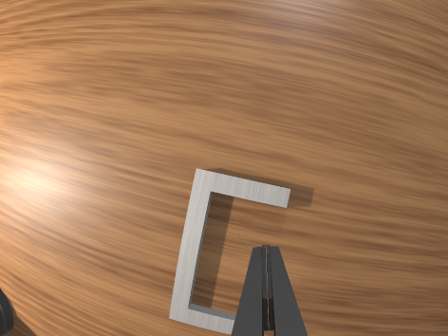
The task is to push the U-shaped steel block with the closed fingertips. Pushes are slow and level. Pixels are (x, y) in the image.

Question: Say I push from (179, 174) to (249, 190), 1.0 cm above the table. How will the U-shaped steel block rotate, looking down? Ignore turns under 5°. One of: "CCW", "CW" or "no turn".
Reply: CW

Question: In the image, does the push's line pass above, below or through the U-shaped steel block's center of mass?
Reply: Above it

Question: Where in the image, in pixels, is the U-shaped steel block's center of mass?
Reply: (211, 254)
